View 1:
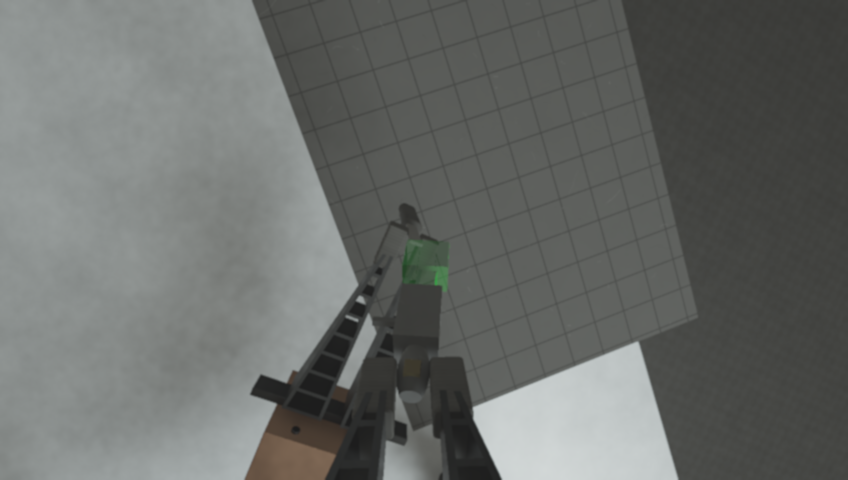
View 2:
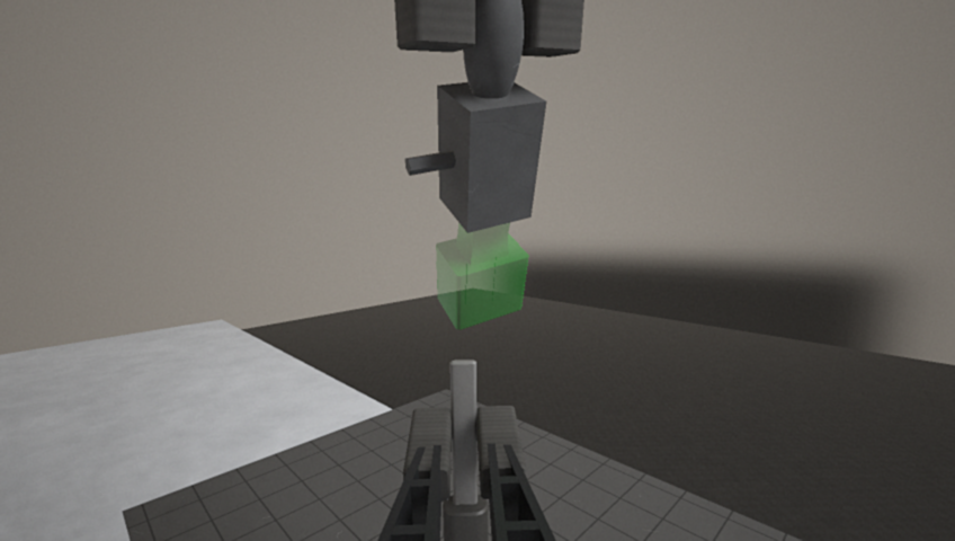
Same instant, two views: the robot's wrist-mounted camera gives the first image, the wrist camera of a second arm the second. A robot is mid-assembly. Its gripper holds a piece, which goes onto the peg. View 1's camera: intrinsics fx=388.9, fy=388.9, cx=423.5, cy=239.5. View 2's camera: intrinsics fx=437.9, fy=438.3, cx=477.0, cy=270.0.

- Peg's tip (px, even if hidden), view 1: (415, 243)
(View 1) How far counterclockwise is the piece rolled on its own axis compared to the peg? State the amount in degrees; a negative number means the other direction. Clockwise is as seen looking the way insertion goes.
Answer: 24
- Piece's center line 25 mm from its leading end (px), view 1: (423, 290)
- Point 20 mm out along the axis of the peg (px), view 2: (462, 290)
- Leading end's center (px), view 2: (479, 303)
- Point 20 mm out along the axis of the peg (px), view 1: (418, 253)
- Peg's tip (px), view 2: (463, 361)
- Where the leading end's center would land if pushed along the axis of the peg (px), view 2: (479, 358)
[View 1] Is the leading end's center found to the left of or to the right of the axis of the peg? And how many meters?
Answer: Right, 0.0046 m
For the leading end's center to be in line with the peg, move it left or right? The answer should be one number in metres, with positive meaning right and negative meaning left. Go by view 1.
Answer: -0.0046
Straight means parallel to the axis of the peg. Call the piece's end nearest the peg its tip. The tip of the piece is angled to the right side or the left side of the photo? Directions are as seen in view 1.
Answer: It is angled to the right side.
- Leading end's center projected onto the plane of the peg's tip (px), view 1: (425, 244)
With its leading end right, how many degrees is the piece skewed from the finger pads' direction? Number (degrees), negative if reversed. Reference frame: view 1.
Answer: 6
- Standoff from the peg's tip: 0.0161 m
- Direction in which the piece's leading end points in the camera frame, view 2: [-0.04, 0.77, 0.64]
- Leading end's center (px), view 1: (428, 252)
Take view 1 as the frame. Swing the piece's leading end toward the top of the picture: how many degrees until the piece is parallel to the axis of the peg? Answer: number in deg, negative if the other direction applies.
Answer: -24
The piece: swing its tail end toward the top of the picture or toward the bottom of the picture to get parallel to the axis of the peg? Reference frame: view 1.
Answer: Up
